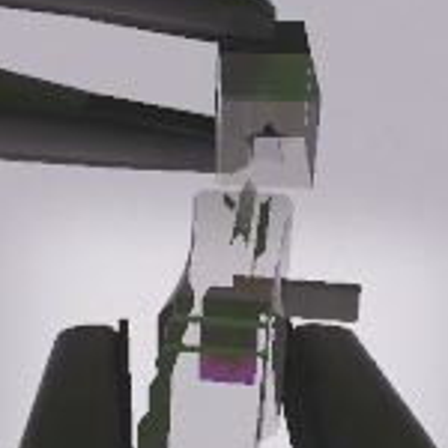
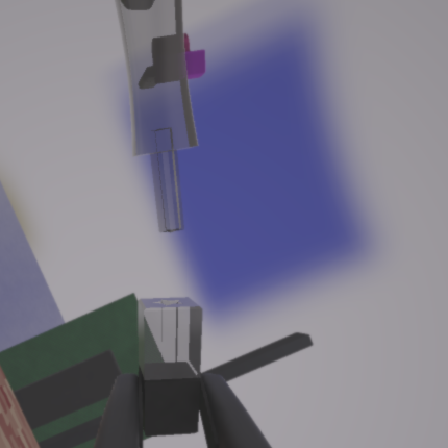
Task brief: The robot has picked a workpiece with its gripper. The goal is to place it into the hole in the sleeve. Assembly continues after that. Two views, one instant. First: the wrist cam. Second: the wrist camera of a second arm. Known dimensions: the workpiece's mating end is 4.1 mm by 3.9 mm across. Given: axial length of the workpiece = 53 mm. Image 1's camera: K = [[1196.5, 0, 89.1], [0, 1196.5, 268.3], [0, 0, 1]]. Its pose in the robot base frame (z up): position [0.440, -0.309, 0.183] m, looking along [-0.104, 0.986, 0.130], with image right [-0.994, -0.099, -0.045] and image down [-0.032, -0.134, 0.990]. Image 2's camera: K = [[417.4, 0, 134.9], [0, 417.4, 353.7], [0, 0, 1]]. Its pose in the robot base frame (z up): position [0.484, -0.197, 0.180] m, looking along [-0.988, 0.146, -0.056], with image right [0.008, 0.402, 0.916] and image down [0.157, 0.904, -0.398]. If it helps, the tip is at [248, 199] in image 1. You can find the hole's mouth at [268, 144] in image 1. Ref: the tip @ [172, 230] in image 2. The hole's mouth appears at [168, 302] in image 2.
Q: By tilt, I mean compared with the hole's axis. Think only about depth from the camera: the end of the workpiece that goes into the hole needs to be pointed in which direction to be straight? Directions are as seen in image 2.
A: Toward the camera
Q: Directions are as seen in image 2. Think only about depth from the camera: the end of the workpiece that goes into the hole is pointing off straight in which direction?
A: Away from the camera
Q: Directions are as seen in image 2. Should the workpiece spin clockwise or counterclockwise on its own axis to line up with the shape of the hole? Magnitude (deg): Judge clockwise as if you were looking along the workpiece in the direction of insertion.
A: 0 degrees
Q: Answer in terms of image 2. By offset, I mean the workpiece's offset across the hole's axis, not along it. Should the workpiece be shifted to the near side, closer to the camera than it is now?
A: No
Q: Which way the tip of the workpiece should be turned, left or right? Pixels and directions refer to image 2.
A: It should be turned to the left.
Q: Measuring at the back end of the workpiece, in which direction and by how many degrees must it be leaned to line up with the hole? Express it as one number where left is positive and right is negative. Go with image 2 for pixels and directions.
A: -7°
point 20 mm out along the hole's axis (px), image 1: [279, 241]
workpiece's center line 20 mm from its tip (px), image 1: [233, 283]
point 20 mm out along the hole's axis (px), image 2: [169, 179]
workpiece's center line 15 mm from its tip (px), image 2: [161, 126]
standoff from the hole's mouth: 12.2 mm
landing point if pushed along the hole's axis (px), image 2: [171, 304]
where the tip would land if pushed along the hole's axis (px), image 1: [244, 144]
